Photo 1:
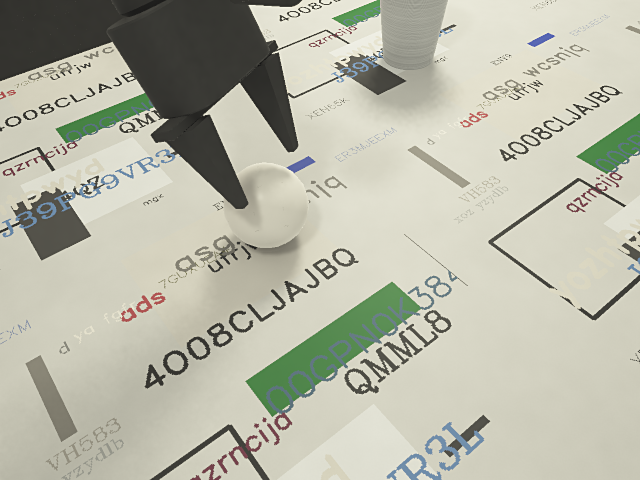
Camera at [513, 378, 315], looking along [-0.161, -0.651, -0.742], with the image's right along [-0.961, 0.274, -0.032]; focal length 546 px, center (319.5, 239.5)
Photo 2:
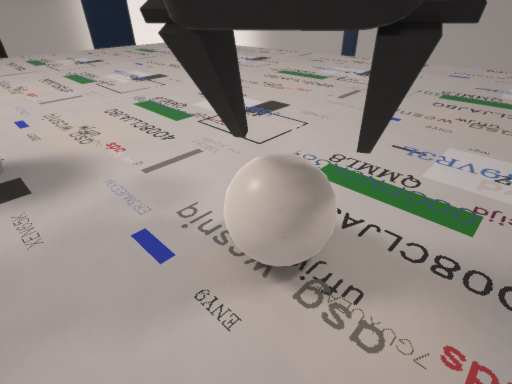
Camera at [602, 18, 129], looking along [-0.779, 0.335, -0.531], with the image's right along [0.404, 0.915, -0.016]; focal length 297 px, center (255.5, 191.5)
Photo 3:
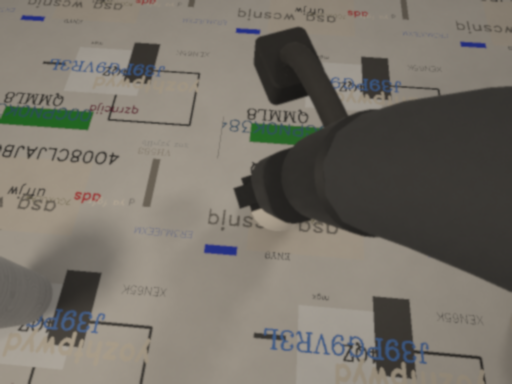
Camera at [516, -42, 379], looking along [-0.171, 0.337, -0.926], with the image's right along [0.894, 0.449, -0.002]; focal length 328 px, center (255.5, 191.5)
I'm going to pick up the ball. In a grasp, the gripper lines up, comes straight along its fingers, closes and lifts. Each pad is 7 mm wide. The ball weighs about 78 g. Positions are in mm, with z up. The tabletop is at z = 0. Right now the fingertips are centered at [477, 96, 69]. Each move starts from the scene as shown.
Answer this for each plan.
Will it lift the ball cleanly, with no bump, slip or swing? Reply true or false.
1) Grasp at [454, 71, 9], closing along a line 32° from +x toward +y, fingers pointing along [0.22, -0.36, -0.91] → false
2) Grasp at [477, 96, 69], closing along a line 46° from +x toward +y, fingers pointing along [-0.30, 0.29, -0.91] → false
